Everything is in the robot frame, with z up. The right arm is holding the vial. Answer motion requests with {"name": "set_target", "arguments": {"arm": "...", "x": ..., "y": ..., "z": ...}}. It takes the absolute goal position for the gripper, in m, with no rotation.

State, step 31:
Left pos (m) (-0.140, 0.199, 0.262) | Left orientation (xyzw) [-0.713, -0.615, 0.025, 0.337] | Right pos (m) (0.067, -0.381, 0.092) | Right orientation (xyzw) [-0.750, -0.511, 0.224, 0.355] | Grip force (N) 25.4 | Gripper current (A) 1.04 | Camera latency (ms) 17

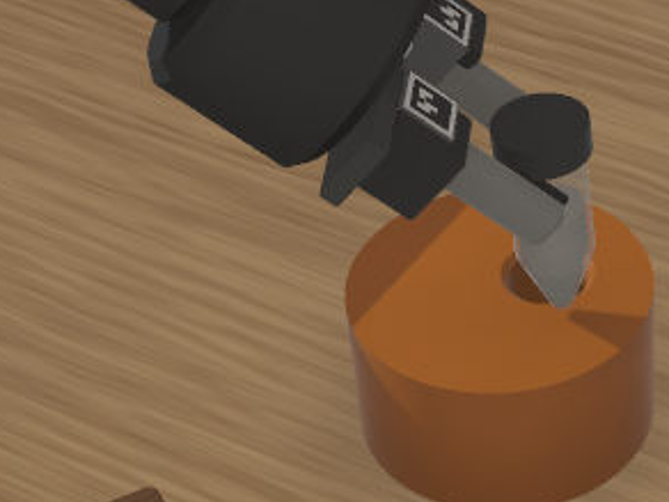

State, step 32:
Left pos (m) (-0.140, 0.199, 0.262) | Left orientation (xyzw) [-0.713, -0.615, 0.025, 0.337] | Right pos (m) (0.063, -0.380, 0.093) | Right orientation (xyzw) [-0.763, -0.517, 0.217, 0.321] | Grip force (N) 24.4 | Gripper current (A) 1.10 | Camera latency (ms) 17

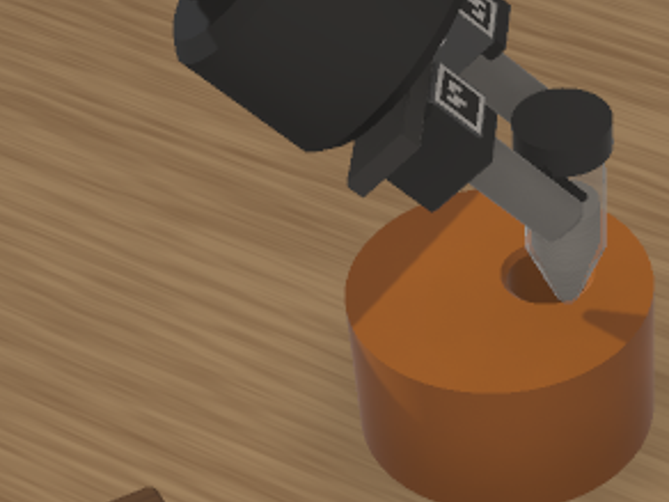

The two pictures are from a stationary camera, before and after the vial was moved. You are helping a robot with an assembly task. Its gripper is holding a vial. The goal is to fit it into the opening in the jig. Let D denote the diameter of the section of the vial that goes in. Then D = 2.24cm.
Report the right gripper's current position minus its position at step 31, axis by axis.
(-0.004, 0.001, 0.001)
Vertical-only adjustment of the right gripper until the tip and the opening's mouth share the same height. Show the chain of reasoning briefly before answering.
Now at (0.063, -0.380, 0.093)
Move by (0.000, 0.000, -0.004)
x: 0.063 + 0.000 = 0.063
y: -0.380 + 0.000 = -0.380
z: 0.093 - 0.004 = 0.089
Final answer: {"name": "set_target", "arguments": {"arm": "right", "x": 0.063, "y": -0.380, "z": 0.089}}
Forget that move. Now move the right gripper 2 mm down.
{"name": "set_target", "arguments": {"arm": "right", "x": 0.063, "y": -0.380, "z": 0.091}}
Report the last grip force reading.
24.4 N
